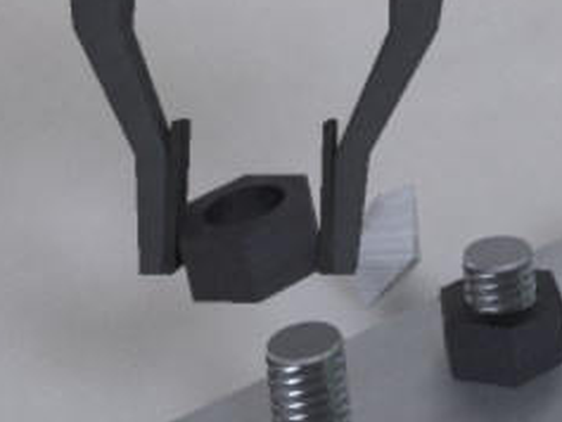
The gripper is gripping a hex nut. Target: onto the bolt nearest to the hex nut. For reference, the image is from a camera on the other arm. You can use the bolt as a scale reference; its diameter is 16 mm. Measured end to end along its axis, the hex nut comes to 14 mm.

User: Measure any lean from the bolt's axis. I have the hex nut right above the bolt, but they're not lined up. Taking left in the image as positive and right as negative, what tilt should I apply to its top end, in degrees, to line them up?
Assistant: -6°

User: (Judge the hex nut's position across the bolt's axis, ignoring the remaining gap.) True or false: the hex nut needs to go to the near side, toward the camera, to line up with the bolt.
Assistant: True

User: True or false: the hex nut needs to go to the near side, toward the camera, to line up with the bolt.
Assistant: True

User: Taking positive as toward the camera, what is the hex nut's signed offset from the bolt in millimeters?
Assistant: -1.5 mm

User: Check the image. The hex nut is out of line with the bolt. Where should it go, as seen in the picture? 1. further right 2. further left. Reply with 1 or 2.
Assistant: 1
